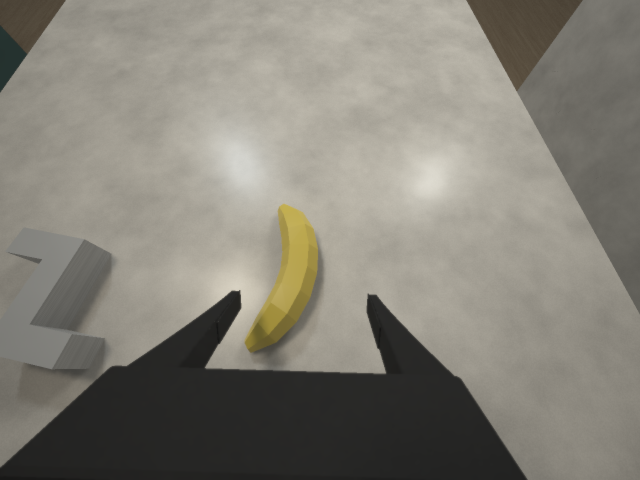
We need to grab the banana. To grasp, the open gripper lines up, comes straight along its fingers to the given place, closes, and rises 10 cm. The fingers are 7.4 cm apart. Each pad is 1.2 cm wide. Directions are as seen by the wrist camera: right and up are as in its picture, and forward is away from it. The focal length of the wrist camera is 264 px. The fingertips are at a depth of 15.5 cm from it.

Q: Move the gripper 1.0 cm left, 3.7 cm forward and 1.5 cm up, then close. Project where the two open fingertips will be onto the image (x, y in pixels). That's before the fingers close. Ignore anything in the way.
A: (243, 267) and (344, 270)

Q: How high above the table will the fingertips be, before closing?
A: 1.2 cm

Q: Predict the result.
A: It's held firmly, and lifts cleanly.
